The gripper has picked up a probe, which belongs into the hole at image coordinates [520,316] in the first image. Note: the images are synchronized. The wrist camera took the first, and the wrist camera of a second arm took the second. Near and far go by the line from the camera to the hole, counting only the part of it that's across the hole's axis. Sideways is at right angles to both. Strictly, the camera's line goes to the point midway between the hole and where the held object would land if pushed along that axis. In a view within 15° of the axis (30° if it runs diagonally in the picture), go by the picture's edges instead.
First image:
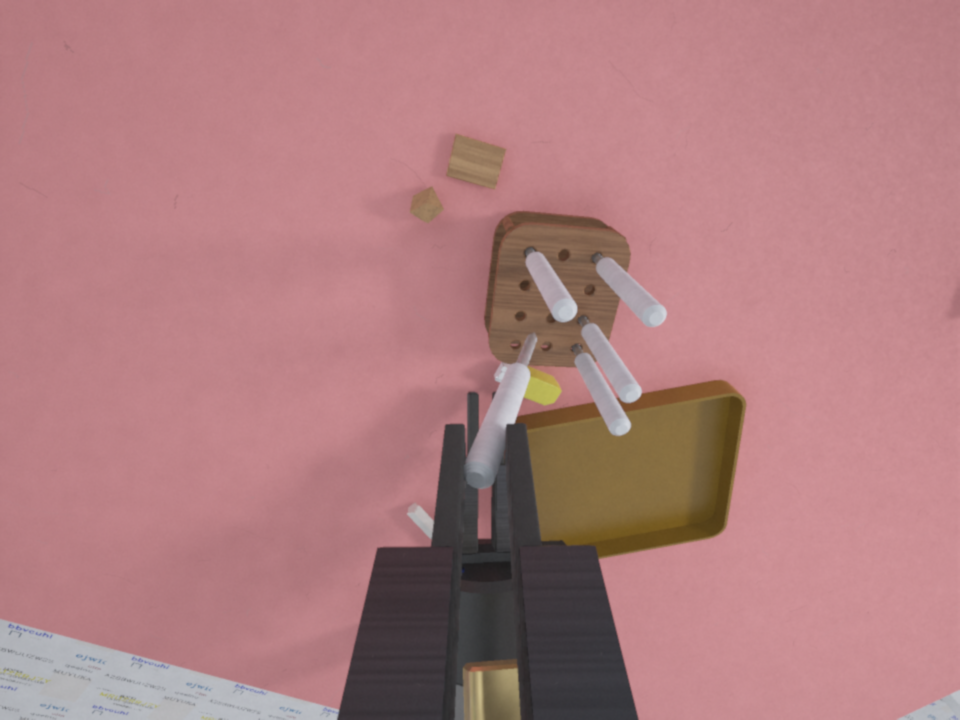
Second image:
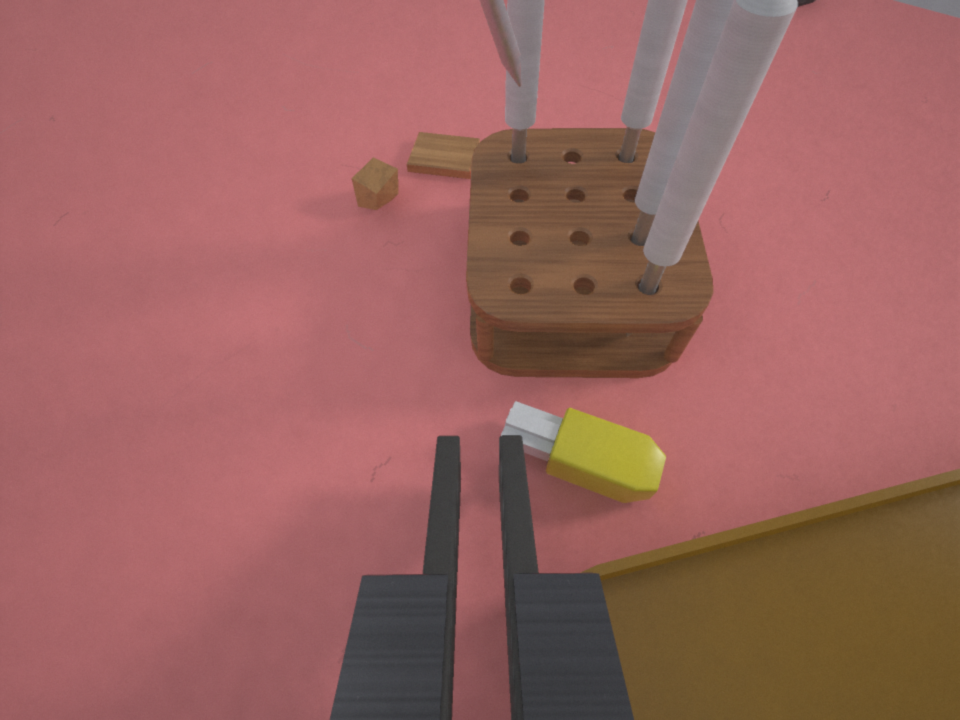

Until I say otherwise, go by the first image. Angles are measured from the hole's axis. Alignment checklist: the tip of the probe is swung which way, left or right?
right
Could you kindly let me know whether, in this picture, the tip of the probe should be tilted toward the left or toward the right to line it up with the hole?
The tip should be tilted toward the left.
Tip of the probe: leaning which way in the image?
Right
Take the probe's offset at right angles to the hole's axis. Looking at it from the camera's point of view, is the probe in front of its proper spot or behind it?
front
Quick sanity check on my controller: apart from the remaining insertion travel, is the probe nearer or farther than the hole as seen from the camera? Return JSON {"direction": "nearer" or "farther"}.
{"direction": "nearer"}
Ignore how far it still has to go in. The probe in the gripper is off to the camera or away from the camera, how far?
To the camera, 10.0 mm.
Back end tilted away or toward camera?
toward
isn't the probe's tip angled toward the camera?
no
